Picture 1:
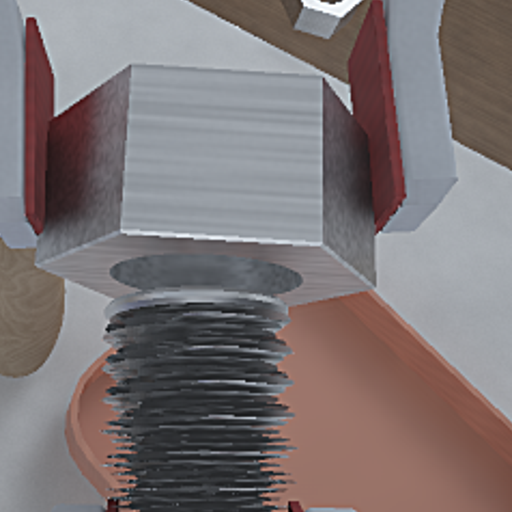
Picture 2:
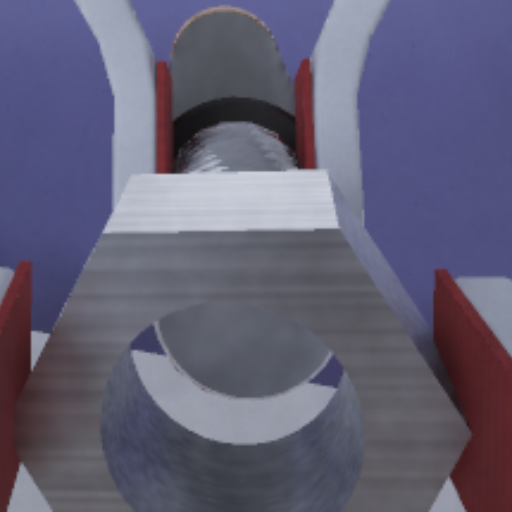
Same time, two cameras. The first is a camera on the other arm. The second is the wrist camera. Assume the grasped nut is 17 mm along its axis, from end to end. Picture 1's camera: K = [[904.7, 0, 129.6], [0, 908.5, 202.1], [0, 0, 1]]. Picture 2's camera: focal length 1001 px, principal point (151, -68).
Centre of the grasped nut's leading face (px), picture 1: (205, 278)
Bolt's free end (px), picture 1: (195, 305)
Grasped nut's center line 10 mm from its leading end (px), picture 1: (208, 190)
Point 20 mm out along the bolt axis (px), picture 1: (191, 129)
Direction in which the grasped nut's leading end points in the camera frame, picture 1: [-0.06, 0.95, -0.30]
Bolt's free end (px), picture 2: (248, 308)
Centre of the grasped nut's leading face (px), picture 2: (237, 337)
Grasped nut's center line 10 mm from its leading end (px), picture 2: (233, 388)
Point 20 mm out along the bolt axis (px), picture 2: (258, 414)
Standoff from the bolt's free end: 3 mm
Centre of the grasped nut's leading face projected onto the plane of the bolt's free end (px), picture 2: (236, 322)
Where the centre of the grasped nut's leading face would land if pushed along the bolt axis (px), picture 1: (205, 308)
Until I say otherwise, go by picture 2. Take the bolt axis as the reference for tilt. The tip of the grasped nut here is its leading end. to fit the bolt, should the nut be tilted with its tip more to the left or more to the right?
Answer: left
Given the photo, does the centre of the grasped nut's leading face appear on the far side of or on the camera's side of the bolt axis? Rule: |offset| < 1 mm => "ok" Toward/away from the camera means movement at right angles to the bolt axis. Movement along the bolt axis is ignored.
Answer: Far side
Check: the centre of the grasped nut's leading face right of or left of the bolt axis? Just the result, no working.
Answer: Left
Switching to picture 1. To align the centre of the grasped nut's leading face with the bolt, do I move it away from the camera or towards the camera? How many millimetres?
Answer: 2 mm towards
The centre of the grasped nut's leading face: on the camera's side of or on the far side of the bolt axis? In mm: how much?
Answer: 2 mm to the far side
